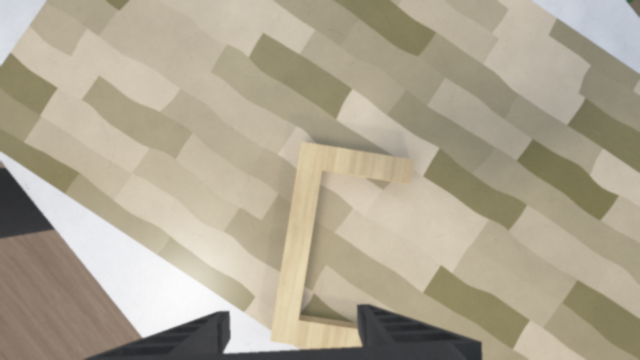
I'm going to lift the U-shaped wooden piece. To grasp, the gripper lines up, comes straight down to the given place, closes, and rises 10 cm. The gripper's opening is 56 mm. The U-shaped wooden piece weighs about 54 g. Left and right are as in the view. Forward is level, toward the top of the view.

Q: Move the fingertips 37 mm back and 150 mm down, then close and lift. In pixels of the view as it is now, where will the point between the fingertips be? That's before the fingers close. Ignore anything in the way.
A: (302, 300)

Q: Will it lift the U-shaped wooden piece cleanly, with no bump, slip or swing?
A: Yes.
